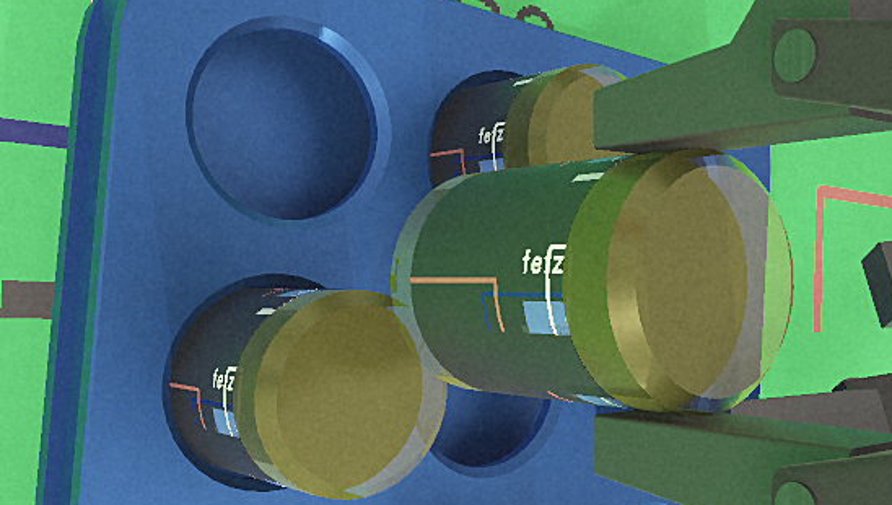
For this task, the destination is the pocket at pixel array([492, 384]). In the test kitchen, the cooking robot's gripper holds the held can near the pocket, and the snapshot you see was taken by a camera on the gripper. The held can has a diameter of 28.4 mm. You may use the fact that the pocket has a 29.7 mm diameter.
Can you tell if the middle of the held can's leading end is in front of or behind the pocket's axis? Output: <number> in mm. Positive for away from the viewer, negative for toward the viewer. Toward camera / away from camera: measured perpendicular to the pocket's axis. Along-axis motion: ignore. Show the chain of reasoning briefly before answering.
Leading end at (478, 281), pocket at (492, 384)
Gap along the axis ≈ 40.4 mm
Pushed straight in, it lands at (332, 281)
Its miss has a component of 168.1 px toward the viewer
Scale that way ≈ 5.25 px/mm
Offset = 168.1 / 5.25 = 32.0 mm
Answer: -32.0
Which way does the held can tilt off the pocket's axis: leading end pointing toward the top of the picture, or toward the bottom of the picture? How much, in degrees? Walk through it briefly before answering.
Leading end at (478, 281)
30 mm back along its center line: (633, 281)
If it were straight, that would be at (630, 281)
The difference has a component of 0.2 px toward the top of the picture
At about 8.85 px/mm, that's 0.2 / 8.85 = 0.0 mm
Its tail end leans asin(0.0 / 30) = 0° that way
Answer: 0 degrees
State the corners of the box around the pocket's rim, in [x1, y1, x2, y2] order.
[419, 300, 559, 468]
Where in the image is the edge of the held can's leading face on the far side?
(550, 289)
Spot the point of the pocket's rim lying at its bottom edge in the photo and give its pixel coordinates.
(486, 468)
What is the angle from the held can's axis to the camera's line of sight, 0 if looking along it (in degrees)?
35
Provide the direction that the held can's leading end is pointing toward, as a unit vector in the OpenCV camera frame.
[-0.72, 0.01, 0.70]
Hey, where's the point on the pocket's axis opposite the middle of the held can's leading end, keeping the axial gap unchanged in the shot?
(647, 402)
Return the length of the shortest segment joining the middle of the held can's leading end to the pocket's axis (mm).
35.5
